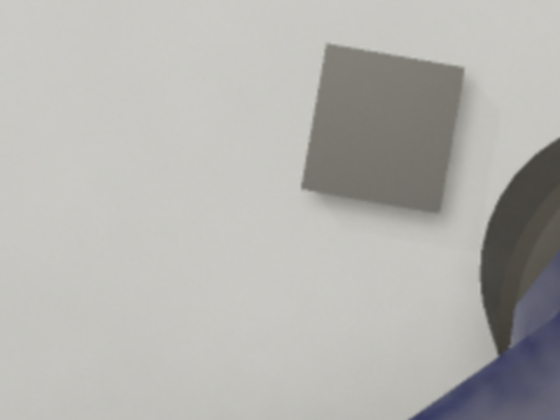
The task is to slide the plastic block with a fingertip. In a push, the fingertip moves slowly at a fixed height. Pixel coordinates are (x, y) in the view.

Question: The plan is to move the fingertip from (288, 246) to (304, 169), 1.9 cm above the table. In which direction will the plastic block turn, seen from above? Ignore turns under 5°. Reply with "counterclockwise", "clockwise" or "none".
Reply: clockwise

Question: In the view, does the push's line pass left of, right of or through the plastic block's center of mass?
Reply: Left of it

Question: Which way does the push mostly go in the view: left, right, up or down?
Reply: up
